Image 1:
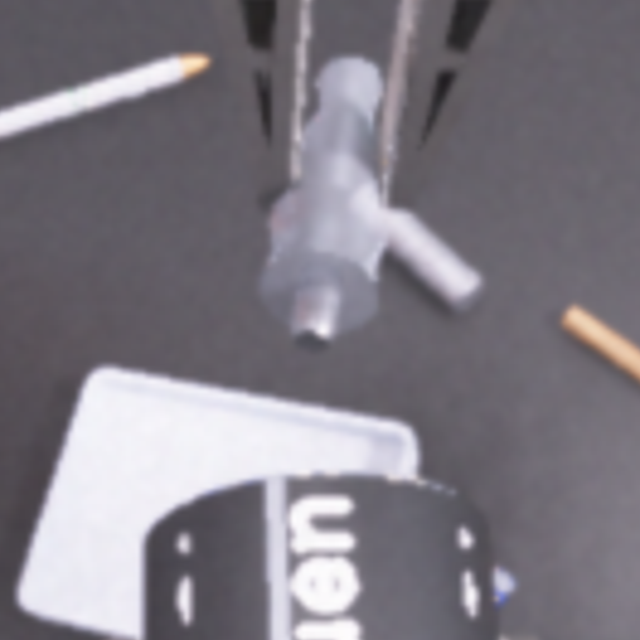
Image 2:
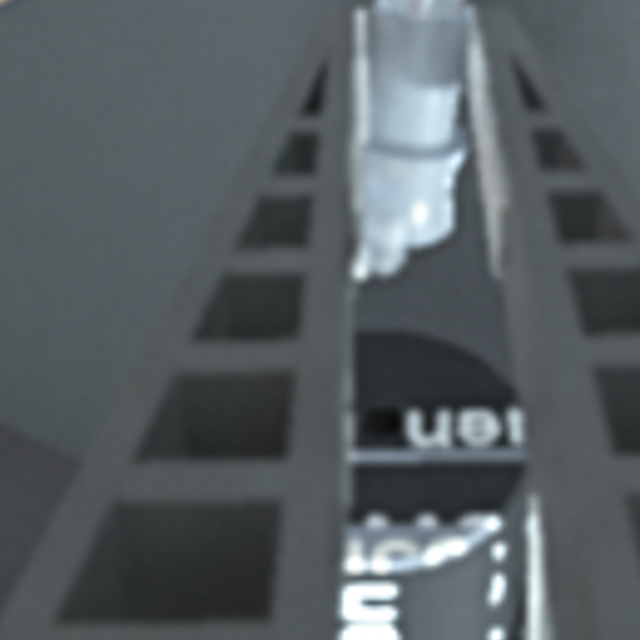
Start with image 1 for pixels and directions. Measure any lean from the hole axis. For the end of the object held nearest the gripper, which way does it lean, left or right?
right
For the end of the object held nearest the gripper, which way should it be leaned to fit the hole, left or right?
left
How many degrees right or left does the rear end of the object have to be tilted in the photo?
9° left.
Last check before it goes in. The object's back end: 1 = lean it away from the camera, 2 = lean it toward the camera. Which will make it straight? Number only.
2
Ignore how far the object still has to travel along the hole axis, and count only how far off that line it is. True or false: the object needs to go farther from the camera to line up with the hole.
True
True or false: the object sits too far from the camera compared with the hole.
False
